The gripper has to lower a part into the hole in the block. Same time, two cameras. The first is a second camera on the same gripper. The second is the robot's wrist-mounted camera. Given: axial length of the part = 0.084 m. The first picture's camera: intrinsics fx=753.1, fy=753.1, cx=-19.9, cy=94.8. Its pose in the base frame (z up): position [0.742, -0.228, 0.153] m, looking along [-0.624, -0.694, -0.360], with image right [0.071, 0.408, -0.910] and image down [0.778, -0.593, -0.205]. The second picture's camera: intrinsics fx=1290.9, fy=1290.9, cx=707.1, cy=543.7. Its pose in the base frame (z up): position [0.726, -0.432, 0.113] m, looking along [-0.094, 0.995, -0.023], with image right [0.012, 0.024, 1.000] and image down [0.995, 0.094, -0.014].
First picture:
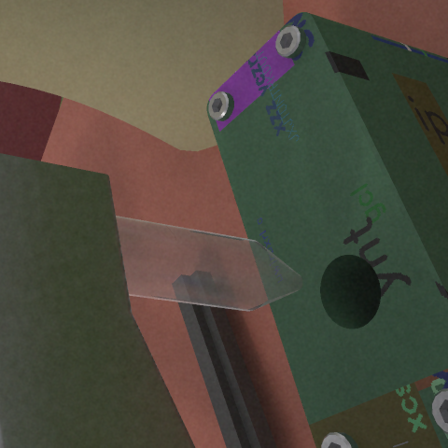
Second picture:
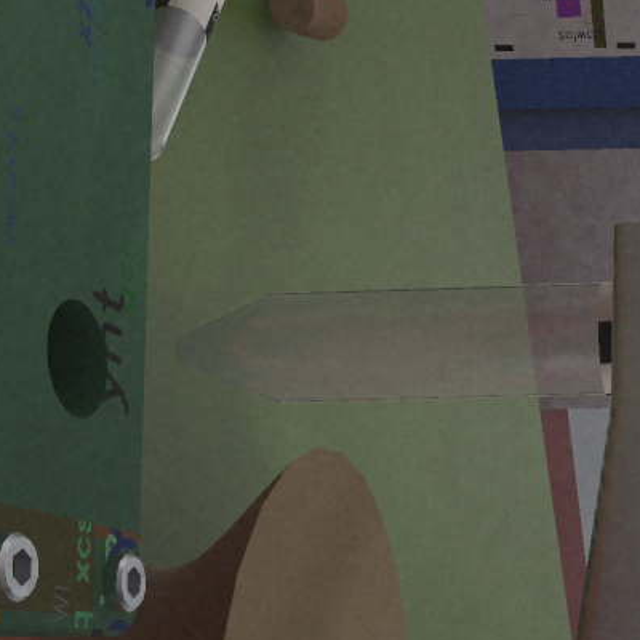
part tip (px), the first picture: (296, 282)
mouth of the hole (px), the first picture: (349, 291)
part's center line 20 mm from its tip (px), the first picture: (192, 266)
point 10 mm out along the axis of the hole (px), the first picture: (302, 284)
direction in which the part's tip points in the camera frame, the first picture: [0.92, 0.21, 0.35]
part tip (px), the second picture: (181, 350)
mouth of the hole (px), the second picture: (78, 359)
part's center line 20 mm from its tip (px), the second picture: (382, 345)
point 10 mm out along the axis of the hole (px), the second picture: (178, 357)
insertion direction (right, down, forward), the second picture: [-1.00, 0.01, 0.02]
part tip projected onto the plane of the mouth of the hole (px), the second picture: (75, 352)
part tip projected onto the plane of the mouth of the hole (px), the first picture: (345, 289)
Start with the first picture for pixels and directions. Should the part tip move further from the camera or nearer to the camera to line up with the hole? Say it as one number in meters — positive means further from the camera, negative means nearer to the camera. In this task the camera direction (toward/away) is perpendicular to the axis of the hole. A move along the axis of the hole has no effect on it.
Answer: -0.0008
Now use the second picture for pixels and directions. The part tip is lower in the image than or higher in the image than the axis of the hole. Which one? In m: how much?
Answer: 0.0006 m higher
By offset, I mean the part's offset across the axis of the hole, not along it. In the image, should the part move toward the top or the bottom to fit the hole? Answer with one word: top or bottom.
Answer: bottom
